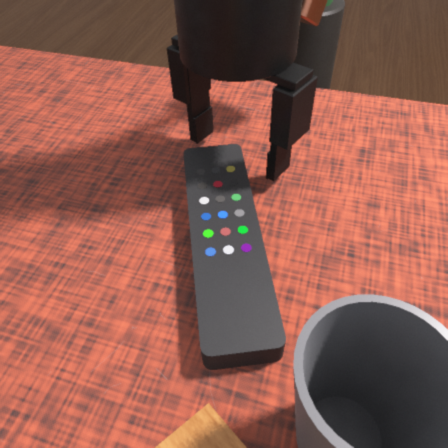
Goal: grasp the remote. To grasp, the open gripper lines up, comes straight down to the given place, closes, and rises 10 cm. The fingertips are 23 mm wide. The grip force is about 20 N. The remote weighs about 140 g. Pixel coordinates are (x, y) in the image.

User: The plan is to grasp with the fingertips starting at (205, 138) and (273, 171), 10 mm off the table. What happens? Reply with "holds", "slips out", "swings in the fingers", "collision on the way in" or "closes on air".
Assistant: slips out
